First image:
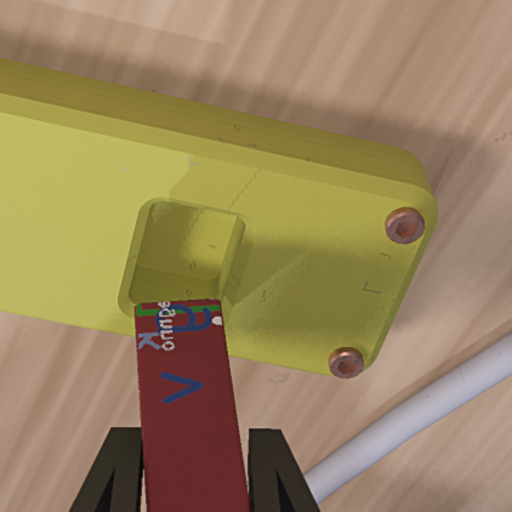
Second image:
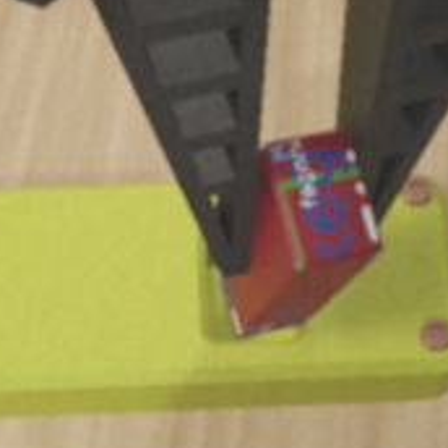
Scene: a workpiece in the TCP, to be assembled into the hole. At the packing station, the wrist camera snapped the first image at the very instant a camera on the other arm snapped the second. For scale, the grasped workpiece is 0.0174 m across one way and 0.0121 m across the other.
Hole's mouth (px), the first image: (185, 268)
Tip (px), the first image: (177, 334)
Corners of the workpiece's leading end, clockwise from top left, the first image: (138, 303), (214, 298), (211, 363), (142, 368)
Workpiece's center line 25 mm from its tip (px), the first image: (193, 493)
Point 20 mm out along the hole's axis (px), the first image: (180, 354)
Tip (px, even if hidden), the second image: (256, 280)
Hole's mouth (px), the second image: (251, 281)
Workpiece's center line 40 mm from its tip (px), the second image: (322, 197)
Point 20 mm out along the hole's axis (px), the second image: (255, 220)
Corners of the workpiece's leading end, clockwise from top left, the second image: (211, 238), (275, 226), (301, 321), (237, 335)
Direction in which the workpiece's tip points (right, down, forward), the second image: [-0.16, 0.28, 0.94]
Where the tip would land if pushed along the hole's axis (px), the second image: (254, 308)
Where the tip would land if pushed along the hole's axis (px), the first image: (179, 293)
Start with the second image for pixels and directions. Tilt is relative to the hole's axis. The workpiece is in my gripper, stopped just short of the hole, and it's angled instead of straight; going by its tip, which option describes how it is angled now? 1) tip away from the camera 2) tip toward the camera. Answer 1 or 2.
1
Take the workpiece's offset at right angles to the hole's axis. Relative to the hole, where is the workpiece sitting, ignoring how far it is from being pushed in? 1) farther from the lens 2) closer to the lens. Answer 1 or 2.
2
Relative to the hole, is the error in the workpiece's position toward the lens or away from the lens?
Toward the lens
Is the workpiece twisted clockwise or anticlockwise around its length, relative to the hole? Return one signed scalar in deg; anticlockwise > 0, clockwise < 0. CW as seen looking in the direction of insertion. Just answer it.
+13
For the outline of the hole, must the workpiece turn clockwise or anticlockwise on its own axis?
Clockwise
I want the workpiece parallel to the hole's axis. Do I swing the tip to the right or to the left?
Right
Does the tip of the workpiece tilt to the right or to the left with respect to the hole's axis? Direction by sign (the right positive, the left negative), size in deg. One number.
-11
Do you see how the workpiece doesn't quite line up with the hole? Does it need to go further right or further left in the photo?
It needs to go further left.
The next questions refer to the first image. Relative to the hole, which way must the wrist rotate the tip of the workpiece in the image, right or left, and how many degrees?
Right, 7 degrees
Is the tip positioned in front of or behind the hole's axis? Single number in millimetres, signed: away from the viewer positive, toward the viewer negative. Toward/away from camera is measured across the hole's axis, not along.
+4.9
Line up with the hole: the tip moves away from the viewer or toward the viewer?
Toward
